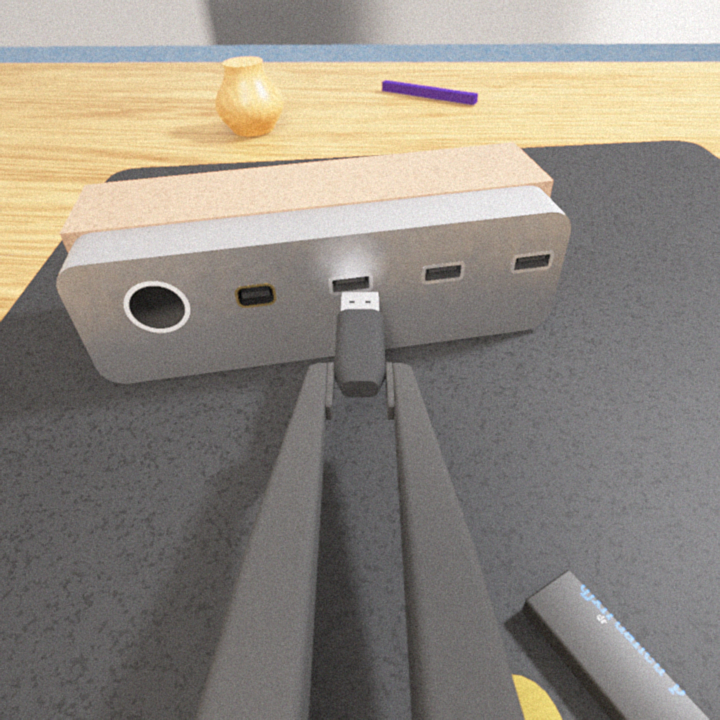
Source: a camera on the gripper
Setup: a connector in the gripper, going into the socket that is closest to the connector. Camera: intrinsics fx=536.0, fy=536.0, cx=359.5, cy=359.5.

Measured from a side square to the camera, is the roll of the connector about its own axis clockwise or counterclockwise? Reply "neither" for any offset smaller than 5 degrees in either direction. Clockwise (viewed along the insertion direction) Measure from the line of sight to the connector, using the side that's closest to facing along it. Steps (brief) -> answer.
Across its tip, its midline runs from (342, 297) to (377, 297)
Square to the camera, that would run from (342, 297) to (377, 297)
So it's rolled about 0°
So: neither
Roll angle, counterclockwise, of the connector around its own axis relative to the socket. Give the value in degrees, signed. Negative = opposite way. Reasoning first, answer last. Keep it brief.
Across its tip, its midline runs from (342, 297) to (377, 297)
Matched to the socket, that would run from (342, 298) to (377, 297)
So it's rolled about 2° clockwise
So: -2
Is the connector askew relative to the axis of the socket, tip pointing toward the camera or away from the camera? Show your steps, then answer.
If it were straight, the connector would be seen about 36° from end-on
It's seen about 34° from end-on
Its back end leans 36 - 34 = 2° toward the camera, so its tip points away from the camera
So: Away
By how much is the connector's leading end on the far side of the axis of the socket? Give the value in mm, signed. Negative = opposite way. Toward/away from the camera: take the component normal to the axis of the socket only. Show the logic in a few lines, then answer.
Tip at (359, 297), socket at (351, 284)
Gap along the axis ≈ 4.1 mm
Pushed straight in, it lands at (358, 290)
Its miss has a component of 8.2 px away from the camera
Scale that way ≈ 2.45 px/mm
Offset = 8.2 / 2.45 = 3.3 mm
So: +3.3
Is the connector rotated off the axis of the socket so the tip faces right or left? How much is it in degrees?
Right, 9 degrees
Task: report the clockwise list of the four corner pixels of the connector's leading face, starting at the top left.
(341, 292), (378, 292), (377, 303), (342, 303)
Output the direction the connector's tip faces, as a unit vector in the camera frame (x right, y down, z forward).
[0.00, -0.66, 0.75]
